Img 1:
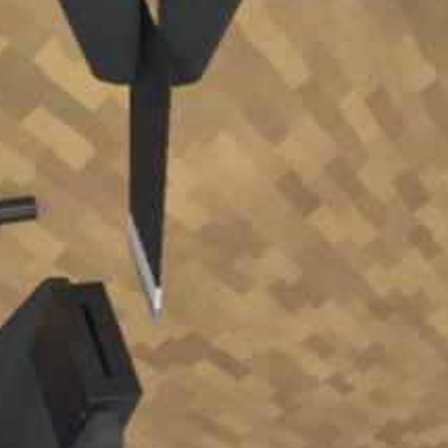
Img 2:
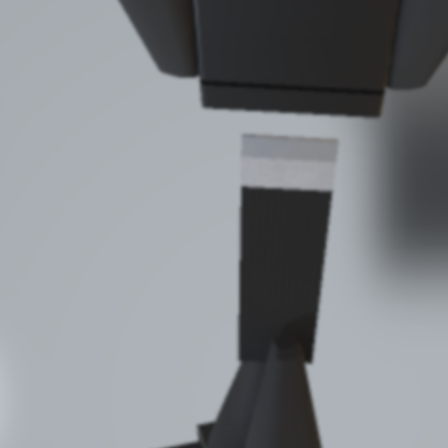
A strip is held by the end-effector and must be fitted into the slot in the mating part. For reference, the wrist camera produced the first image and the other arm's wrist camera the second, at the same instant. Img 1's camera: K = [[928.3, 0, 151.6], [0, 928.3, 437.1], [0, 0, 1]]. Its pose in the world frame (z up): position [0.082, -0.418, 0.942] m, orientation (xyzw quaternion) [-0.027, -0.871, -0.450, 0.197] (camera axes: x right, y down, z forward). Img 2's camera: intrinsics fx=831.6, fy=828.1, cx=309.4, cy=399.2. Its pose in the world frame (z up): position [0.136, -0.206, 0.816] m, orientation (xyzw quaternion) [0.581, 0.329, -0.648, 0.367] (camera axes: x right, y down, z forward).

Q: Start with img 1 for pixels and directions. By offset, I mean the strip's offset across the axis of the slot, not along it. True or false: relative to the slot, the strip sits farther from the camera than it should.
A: True

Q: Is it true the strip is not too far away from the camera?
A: No

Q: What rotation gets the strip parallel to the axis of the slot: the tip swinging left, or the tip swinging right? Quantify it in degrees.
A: Left, 12 degrees

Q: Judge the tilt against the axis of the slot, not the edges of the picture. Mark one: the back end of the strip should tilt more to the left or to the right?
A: right

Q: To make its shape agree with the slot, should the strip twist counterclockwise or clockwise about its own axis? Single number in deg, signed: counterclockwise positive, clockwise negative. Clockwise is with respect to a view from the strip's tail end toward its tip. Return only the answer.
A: 1

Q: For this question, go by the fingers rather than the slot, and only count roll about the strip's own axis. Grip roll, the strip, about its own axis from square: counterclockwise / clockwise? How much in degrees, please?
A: Counterclockwise, 17 degrees

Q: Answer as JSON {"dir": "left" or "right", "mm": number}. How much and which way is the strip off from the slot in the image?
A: {"dir": "right", "mm": 3.9}

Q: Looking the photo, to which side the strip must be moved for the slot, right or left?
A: Left

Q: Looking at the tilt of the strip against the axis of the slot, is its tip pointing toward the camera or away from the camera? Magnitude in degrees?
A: Away, 11 degrees

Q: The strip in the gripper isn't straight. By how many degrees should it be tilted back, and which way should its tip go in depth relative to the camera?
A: 11°, tip toward the camera

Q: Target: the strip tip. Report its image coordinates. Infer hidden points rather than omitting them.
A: [143, 282]

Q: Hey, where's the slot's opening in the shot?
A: [96, 337]

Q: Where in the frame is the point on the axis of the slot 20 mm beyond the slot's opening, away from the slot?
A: [124, 269]

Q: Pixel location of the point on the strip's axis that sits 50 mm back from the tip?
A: [149, 59]

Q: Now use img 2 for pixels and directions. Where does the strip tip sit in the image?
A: [290, 137]

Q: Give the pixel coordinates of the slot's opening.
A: [292, 87]

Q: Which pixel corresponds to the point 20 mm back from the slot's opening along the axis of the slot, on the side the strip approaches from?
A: [288, 174]

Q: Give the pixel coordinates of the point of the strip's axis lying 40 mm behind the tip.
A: [278, 308]

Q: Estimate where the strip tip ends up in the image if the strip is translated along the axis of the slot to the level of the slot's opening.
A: [293, 64]

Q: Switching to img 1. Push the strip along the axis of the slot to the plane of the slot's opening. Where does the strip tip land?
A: [119, 335]

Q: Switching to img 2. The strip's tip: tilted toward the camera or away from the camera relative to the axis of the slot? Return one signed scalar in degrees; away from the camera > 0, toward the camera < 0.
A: 16

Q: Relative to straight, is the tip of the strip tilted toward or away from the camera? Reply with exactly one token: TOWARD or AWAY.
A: AWAY
